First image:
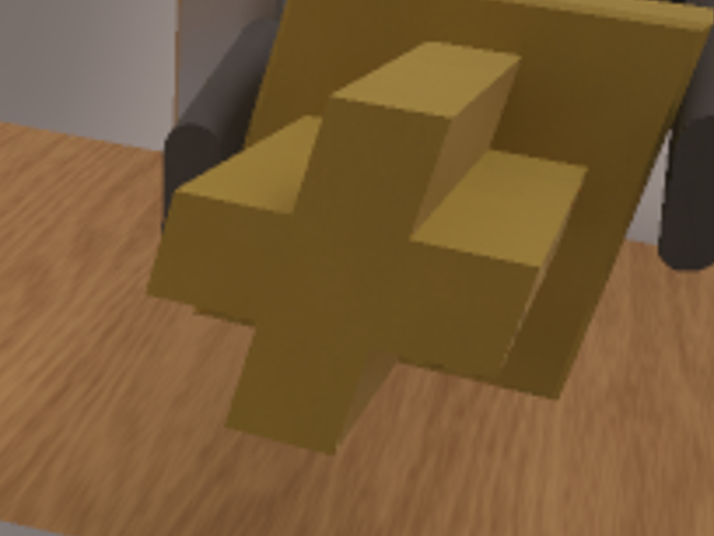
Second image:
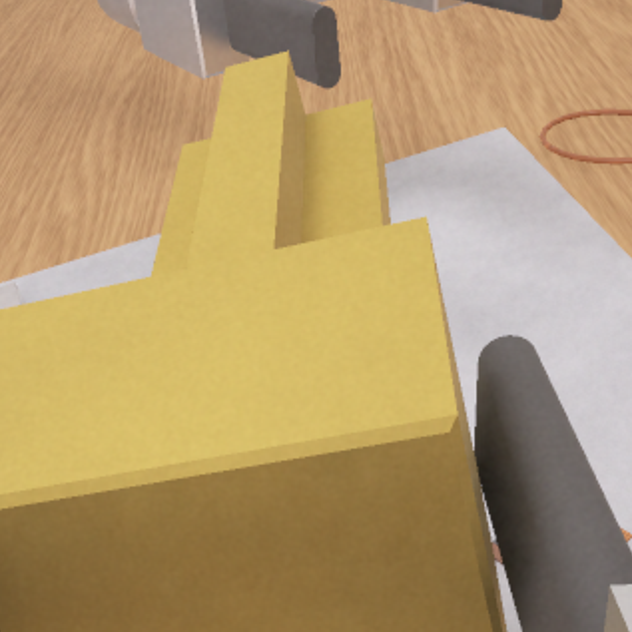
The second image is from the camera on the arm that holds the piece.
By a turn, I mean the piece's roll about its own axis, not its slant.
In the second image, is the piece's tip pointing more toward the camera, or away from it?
away
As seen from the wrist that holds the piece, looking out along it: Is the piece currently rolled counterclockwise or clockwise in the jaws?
counterclockwise
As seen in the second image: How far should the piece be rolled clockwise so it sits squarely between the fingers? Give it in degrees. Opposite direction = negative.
12
